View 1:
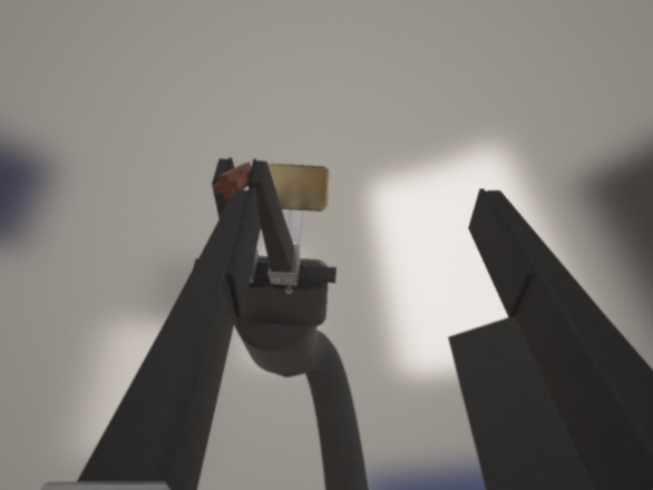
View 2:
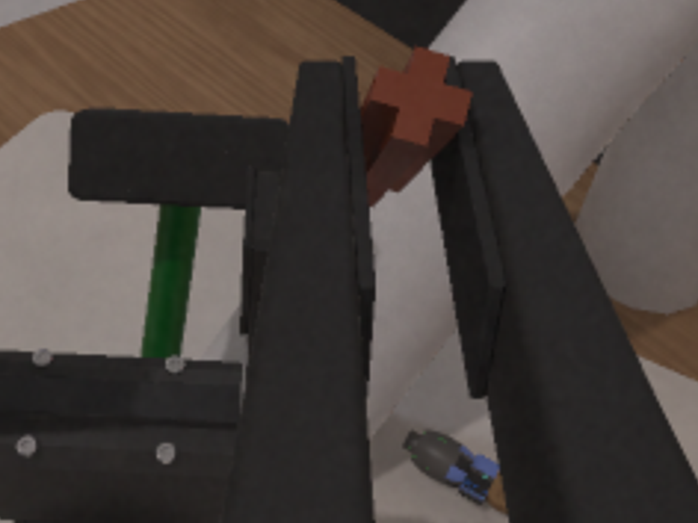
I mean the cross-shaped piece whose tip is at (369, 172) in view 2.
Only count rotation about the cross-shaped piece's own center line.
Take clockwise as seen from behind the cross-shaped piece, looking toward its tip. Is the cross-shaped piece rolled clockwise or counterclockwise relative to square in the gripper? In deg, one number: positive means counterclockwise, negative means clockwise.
-15.7
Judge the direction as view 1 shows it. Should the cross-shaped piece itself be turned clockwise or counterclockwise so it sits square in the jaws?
clockwise
